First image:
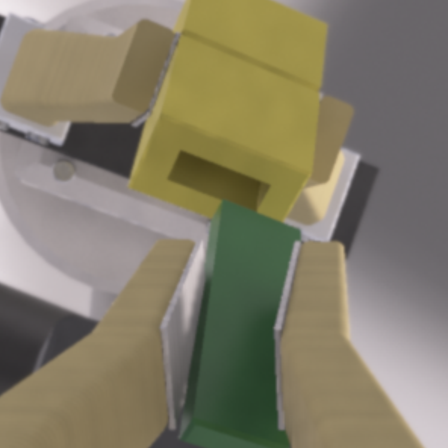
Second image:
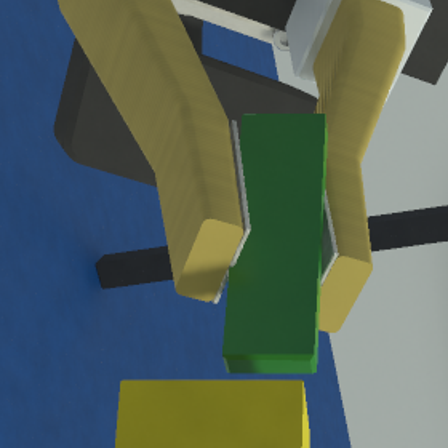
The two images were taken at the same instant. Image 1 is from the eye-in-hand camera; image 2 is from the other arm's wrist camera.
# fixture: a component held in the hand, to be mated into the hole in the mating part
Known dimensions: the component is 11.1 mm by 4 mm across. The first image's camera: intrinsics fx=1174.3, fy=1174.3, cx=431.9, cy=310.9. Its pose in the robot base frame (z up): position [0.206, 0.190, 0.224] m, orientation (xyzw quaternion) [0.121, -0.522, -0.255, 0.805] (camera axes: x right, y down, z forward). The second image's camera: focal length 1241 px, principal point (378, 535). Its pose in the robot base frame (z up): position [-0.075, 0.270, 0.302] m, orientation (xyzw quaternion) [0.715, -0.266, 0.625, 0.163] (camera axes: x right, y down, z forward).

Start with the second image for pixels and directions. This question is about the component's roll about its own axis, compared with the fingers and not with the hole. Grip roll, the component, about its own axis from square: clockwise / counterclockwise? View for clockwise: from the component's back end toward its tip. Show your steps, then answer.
Across its tip, its midline runs from (228, 366) to (311, 367)
Square in the fingers, that would run from (230, 356) to (307, 377)
So it's rolled about 28° clockwise
Answer: Clockwise

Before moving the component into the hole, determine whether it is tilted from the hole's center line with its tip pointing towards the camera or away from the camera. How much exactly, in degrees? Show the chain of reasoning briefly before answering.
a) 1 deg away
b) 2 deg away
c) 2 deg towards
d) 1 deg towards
Tip at (269, 367)
30 mm back along its center line: (282, 170)
If it were straight, that would be at (277, 163)
The difference has a component of 6.6 px away from the camera
At about 4.91 px/mm, that's 6.6 / 4.91 = 1.3 mm
Its back end leans asin(1.3 / 30) = 2° that way, so its tip points towards the camera
Answer: c

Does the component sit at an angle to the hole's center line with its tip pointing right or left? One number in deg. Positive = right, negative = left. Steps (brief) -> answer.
Tip at (269, 367)
30 mm back along its center line: (282, 170)
If it were straight, that would be at (277, 163)
The difference has a component of 5.8 px right
At about 7.72 px/mm, that's 5.8 / 7.72 = 0.8 mm
Its back end leans asin(0.8 / 30) = 2° that way, so its tip points left
Answer: -2

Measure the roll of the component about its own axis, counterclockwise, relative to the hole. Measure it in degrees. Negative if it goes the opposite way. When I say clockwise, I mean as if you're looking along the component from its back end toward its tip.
-2

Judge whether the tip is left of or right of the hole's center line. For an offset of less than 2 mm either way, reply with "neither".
Right

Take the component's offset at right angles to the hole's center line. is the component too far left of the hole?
no

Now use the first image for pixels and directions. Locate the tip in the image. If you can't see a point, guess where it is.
(256, 222)

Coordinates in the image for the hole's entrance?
(219, 182)

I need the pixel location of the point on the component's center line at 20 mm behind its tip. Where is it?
(246, 328)

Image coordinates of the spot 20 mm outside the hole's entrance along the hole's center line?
(199, 286)

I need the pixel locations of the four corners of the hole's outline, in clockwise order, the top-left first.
(180, 149), (271, 184), (255, 213), (166, 179)

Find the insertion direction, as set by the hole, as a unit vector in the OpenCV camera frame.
[-0.01, -0.71, 0.71]

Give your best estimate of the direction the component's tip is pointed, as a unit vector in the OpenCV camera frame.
[-0.05, -0.68, 0.73]

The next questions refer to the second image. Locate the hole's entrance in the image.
(219, 405)

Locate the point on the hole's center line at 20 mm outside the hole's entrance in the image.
(226, 263)

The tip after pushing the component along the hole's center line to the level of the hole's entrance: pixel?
(268, 407)

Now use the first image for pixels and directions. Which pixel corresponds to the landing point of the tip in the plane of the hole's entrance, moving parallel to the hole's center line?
(260, 196)
